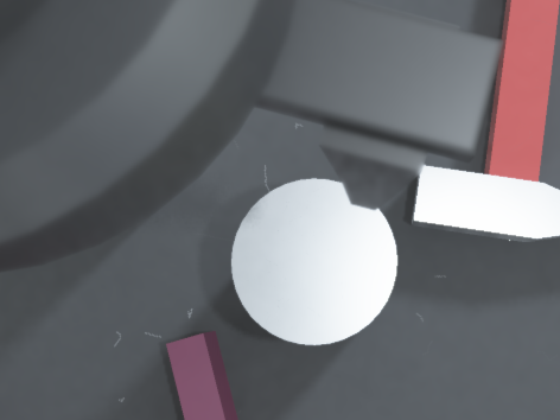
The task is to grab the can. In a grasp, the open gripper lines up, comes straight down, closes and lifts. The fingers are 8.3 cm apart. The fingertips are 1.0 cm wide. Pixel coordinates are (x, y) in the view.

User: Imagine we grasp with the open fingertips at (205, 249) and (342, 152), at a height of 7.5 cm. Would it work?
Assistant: No
